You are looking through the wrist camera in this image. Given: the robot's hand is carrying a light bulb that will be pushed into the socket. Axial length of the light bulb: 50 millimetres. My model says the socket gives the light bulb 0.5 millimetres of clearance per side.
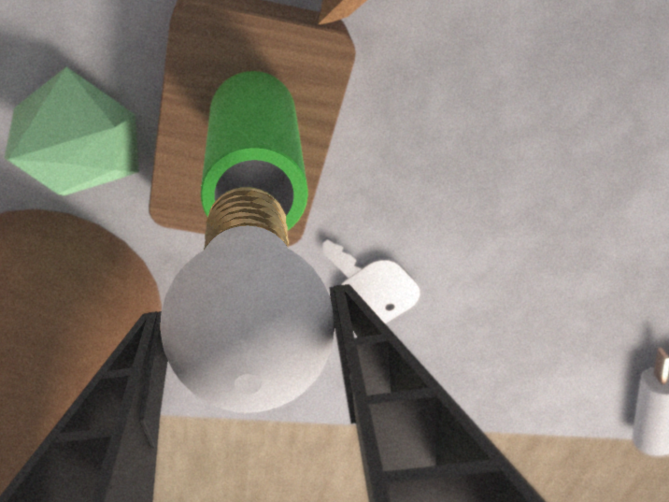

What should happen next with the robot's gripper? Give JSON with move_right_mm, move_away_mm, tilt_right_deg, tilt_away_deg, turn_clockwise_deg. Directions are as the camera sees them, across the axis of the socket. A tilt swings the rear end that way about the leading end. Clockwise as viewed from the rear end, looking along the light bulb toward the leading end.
{"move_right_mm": 1.8, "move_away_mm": 0.2, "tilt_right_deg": 0, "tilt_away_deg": 2, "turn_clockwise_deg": 0}
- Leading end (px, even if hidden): [246, 221]
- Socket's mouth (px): [254, 196]
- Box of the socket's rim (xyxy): [214, 160, 293, 230]
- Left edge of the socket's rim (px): [214, 197]
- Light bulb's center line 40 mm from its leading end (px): [247, 342]
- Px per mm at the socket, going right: 4.4
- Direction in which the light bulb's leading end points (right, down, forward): [-0.01, -0.59, 0.81]
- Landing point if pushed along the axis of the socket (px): [246, 196]
